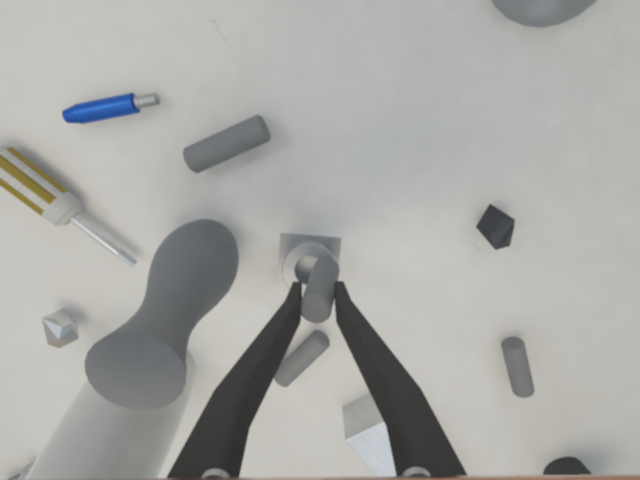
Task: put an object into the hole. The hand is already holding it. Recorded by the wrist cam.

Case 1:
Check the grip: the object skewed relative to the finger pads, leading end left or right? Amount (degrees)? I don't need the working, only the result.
right, 8°
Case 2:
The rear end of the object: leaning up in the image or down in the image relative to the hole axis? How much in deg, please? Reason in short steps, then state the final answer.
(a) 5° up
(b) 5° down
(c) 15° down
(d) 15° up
Leading end at (326, 268)
30 mm back along its center line: (318, 297)
If it were straight, that would be at (331, 280)
The difference has a component of 18.0 px down in the image
At about 2.35 px/mm, that's 18.0 / 2.35 = 7.7 mm
Its rear end leans asin(7.7 / 30) = 15° that way, so its leading end points up in the image
Answer: c
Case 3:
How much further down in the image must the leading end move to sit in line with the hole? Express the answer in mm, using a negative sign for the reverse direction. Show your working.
Leading end at (326, 268), hole at (309, 270)
Gap along the axis ≈ 3.4 mm
Pushed straight in, it lands at (326, 267)
Its miss has a component of 2.8 px up in the image
Scale that way ≈ 1.98 px/mm
Offset = 2.8 / 1.98 = 1.4 mm
Answer: 1.4
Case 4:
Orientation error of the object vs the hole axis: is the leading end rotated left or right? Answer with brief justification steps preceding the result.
Leading end at (326, 268)
30 mm back along its center line: (318, 297)
If it were straight, that would be at (331, 280)
The difference has a component of 13.1 px left
At about 2.38 px/mm, that's 13.1 / 2.38 = 5.5 mm
Its rear end leans asin(5.5 / 30) = 11° that way, so its leading end points right
Answer: right
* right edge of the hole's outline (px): (323, 270)
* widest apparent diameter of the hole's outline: 28 px
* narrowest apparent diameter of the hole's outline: 28 px
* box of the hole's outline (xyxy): [295, 256, 323, 284]
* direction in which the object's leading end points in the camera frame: [0.13, -0.34, 0.93]
